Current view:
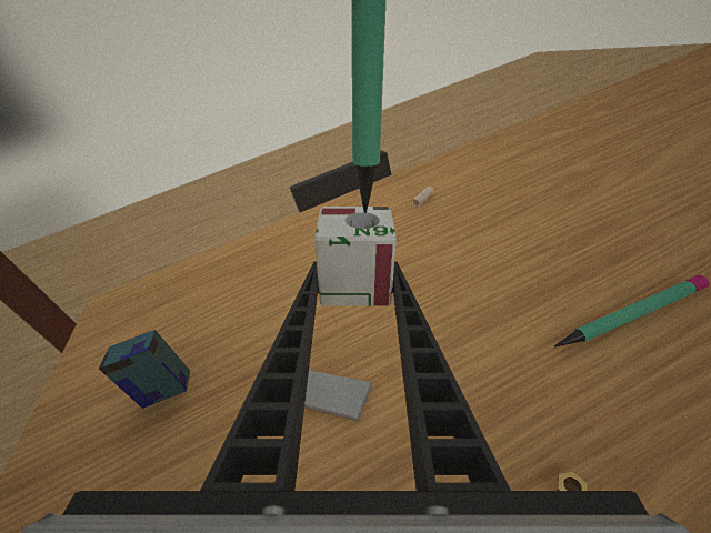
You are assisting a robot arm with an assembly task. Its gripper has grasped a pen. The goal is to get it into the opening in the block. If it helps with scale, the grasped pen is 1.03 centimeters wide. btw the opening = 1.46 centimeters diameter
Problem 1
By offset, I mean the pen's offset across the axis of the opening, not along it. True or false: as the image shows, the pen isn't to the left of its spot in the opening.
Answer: True
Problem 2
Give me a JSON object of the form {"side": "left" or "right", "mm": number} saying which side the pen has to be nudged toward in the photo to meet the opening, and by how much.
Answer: {"side": "left", "mm": 1}
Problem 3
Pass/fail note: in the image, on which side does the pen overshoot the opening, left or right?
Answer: Right
